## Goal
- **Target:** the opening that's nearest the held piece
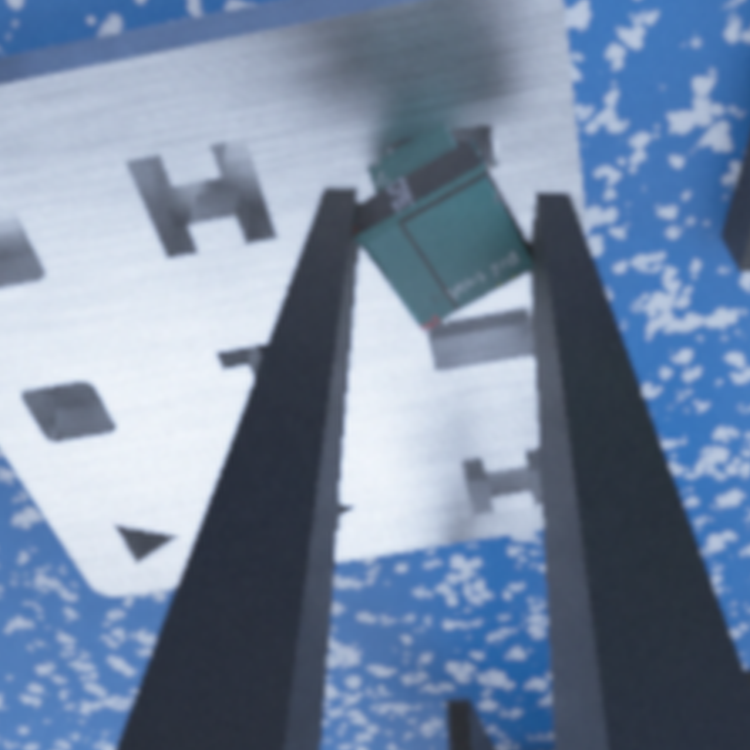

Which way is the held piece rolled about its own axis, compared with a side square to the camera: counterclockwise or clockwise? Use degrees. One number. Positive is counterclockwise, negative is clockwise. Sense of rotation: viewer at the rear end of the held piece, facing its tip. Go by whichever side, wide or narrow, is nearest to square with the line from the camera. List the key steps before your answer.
Across its tip, its midline runs from [373, 179] to [450, 134]
Square to the camera, that would run from [371, 174] to [453, 139]
So it's rolled about 8° counterclockwise
So: 8
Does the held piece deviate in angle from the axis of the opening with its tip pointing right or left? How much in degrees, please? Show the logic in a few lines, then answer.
Tip at [411, 156]
20 mm back along its center line: [439, 223]
If it were straight, that would be at [418, 227]
The difference has a component of 21.5 px right
At about 7.05 px/mm, that's 21.5 / 7.05 = 3.0 mm
Its rear end leans asin(3.0 / 20) = 9° that way, so its tip points left
So: left, 9°
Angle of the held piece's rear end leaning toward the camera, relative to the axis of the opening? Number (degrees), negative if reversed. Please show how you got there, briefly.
Tip at [411, 156]
20 mm back along its center line: [439, 223]
If it were straight, that would be at [418, 227]
The difference has a component of 0.5 px toward the camera
At about 5.86 px/mm, that's 0.5 / 5.86 = 0.1 mm
Its rear end leans asin(0.1 / 20) = 0° that way
So: 0
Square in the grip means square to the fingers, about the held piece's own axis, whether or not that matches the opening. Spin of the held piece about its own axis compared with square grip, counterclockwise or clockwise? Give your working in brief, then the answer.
Across its tip, its midline runs from [373, 179] to [450, 134]
Square in the fingers, that would run from [368, 160] to [455, 153]
So it's rolled about 29° counterclockwise
So: counterclockwise
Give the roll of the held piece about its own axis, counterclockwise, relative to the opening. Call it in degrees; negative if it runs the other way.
17
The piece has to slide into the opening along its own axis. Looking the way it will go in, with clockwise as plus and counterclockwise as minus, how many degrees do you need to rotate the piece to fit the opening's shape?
+17°
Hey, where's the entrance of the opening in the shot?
[444, 155]
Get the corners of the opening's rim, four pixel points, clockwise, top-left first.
[390, 145], [490, 125], [497, 165], [399, 183]
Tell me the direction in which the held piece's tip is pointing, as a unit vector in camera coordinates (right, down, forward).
[-0.19, -0.59, 0.79]
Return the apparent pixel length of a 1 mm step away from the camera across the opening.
5.5
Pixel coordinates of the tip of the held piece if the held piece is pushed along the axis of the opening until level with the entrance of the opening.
[411, 152]
